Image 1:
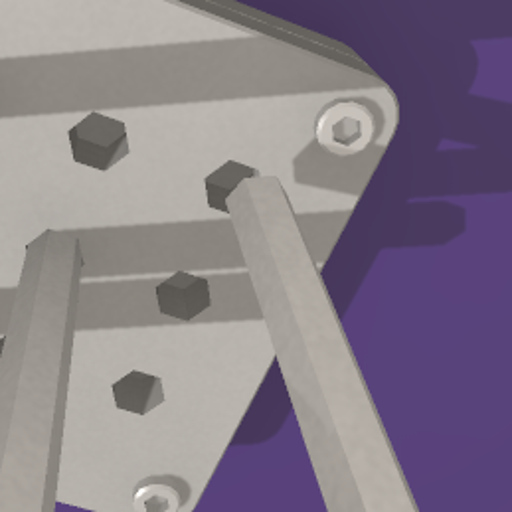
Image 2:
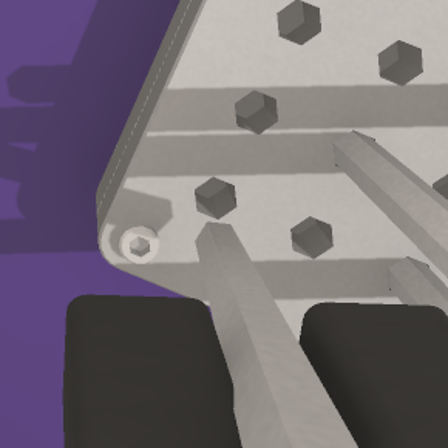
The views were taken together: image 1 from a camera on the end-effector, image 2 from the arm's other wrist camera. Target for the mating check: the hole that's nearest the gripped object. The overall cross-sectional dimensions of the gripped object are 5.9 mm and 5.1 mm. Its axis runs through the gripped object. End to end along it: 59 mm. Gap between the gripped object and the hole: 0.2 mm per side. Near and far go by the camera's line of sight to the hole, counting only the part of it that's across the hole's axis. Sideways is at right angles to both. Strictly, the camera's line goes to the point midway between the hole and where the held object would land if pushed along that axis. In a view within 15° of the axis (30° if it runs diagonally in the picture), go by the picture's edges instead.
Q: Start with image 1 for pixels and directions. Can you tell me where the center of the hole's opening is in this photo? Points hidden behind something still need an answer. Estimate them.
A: (233, 188)
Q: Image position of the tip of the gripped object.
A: (255, 194)
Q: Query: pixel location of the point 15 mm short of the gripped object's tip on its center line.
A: (305, 328)
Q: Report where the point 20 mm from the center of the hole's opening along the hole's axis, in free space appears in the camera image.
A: (265, 298)
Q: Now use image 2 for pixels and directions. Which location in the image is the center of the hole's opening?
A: (215, 198)
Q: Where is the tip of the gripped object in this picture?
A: (218, 243)
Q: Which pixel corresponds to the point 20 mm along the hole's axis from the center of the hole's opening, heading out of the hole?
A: (256, 286)
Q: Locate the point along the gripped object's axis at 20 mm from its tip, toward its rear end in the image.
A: (235, 285)
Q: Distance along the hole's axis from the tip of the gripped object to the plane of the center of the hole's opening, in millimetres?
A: 7.0 mm
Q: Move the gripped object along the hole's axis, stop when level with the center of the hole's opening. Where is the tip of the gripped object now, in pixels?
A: (207, 215)
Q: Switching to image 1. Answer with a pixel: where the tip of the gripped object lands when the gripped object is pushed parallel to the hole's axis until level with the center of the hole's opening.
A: (244, 164)
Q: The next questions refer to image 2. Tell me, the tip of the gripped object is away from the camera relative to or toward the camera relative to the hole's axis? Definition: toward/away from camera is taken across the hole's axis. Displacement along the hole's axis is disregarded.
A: away
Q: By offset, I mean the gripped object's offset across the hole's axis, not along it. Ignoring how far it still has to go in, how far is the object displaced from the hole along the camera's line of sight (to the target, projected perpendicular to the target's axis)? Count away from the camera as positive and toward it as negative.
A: +2.0 mm
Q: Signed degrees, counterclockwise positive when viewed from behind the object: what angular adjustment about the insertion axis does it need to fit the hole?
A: -20.0
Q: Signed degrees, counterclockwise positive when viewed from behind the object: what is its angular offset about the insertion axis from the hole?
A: +20.0
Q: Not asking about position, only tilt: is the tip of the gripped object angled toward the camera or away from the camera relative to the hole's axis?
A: away
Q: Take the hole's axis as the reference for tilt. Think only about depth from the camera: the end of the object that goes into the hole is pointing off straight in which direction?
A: Away from the camera
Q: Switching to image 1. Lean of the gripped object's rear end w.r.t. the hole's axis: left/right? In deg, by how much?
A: 1.8 deg right
